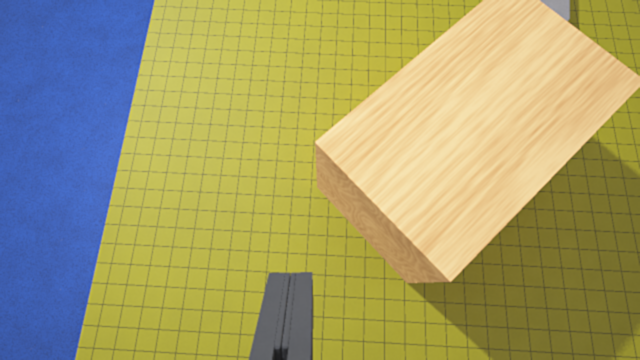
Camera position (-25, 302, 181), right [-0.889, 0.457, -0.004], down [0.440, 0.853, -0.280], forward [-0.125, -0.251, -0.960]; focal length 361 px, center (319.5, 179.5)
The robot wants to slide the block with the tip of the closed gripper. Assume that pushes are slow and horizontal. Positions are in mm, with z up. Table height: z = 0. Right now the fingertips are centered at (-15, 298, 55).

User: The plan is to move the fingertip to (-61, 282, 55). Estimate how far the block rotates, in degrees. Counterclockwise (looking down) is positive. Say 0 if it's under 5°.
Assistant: 0

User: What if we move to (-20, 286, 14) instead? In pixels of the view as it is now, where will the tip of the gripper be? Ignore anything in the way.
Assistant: (295, 259)

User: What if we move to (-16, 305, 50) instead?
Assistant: (304, 306)

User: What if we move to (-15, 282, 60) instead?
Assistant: (268, 243)
